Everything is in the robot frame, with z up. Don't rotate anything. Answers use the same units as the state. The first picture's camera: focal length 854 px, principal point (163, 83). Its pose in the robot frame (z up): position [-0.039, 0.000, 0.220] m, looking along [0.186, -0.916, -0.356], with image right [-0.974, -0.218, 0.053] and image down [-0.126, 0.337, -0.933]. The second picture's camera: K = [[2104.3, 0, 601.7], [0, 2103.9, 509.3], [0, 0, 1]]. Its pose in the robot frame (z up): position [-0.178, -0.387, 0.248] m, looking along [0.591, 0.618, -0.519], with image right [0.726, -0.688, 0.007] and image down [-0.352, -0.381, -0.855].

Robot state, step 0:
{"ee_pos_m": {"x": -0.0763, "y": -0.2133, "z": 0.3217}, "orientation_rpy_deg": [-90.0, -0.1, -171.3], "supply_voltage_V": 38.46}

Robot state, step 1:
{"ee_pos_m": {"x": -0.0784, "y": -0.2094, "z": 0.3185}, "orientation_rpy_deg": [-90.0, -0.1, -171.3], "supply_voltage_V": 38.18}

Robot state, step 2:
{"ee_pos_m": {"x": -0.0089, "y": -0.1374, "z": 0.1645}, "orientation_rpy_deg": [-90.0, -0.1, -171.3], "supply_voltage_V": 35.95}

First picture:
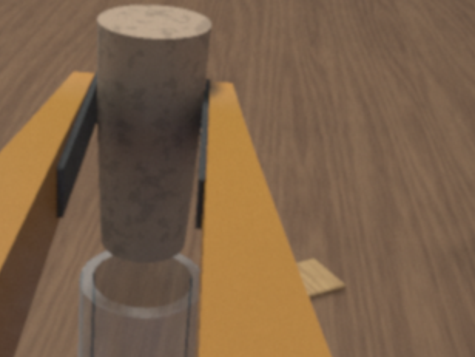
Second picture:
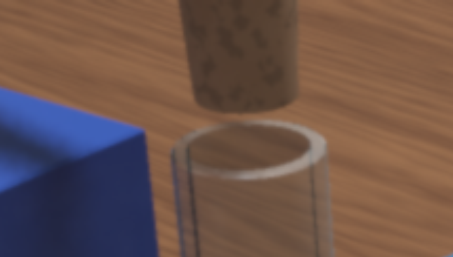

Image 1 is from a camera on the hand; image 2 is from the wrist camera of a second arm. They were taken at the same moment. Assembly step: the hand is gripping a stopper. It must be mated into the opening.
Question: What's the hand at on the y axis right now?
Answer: -0.1374
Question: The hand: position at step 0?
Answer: {"x": -0.0763, "y": -0.2133, "z": 0.3217}
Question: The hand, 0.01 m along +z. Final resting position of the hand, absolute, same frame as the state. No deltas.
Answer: {"x": -0.0089, "y": -0.1374, "z": 0.1745}
